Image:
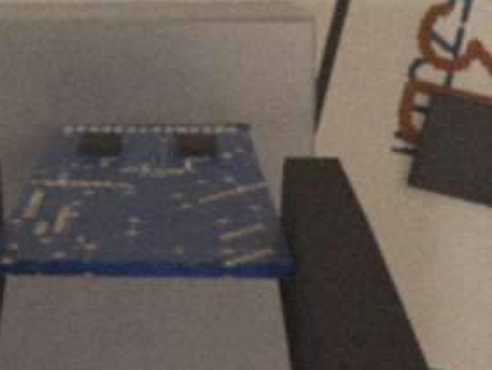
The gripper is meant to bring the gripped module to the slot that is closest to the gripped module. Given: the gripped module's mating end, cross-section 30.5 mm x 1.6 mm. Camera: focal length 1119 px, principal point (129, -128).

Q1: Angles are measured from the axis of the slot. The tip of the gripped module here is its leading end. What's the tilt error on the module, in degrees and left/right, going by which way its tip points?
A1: 5° right
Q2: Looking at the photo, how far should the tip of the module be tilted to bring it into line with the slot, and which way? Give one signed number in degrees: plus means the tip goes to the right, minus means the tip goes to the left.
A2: -5°
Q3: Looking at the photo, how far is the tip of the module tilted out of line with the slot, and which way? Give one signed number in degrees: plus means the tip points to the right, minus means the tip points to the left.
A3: 5°
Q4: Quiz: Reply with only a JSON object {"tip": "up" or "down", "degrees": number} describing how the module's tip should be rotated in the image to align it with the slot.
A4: {"tip": "up", "degrees": 3}
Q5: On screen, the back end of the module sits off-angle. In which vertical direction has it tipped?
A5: Up
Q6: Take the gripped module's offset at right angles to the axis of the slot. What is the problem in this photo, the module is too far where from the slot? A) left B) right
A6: A
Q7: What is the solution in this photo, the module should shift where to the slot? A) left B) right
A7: B
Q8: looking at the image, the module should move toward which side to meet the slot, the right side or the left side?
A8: the right side
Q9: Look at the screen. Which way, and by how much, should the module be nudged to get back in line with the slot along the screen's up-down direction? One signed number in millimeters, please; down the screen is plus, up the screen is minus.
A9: +2 mm
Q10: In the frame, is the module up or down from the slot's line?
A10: It's up from the line in the frame.
